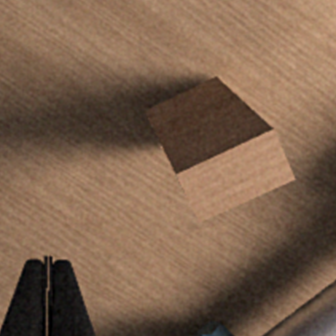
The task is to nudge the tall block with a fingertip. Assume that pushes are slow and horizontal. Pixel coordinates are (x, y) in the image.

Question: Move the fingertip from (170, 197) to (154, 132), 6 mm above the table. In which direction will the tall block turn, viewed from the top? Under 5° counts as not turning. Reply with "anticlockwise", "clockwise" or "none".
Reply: clockwise

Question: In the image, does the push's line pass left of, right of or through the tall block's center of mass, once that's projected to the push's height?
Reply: Left of it

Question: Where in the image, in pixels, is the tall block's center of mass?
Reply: (209, 140)
